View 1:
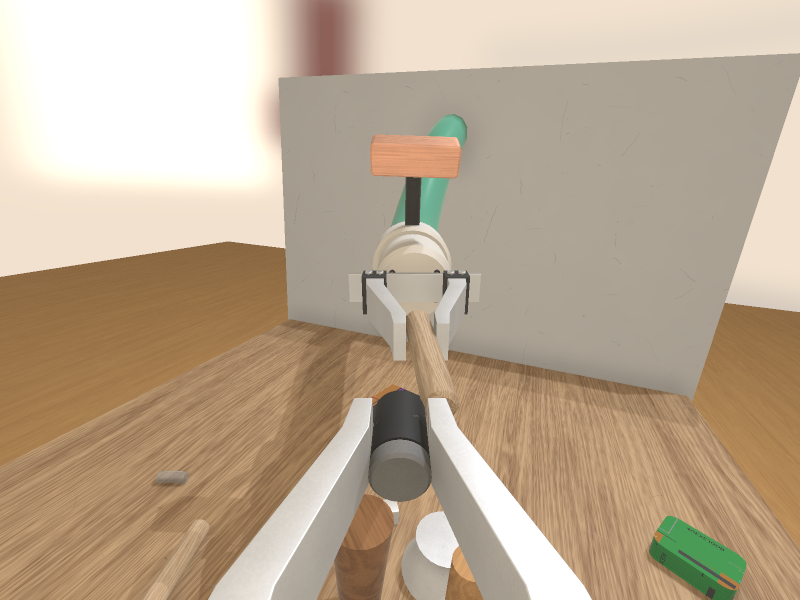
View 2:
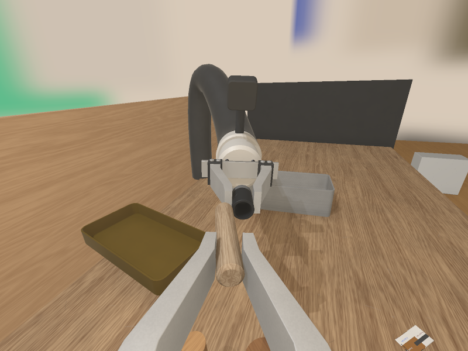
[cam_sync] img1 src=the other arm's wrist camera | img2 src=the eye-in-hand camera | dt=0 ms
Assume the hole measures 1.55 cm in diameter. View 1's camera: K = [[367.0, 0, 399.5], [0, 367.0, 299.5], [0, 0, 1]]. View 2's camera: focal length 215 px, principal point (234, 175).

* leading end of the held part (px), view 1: (441, 408)
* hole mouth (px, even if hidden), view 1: (399, 411)
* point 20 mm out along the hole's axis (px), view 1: (399, 382)
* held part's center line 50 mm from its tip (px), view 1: (423, 344)
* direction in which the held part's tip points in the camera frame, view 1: [0.08, 0.40, -0.91]
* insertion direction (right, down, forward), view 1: [0.00, 0.34, -0.94]
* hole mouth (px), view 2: (243, 210)
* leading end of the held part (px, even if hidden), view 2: (223, 209)
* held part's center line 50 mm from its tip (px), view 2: (227, 244)
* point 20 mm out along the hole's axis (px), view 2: (244, 222)
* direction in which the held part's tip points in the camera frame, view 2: [-0.09, -0.29, 0.95]
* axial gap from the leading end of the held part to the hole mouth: 0.7 mm
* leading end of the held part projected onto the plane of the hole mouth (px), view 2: (223, 209)
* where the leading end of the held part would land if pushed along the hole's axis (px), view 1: (442, 410)
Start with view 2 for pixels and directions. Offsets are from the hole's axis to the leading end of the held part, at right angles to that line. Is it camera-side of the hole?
Yes.
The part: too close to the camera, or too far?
Too close
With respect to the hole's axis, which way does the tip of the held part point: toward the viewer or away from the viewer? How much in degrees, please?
away, 3°
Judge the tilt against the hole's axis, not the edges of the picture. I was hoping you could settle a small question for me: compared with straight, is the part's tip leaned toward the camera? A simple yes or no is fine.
No
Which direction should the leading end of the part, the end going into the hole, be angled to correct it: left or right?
right
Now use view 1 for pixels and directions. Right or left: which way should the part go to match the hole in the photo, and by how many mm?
Left, 16.5 mm
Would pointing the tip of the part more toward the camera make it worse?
No
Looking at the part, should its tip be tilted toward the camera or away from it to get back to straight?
toward
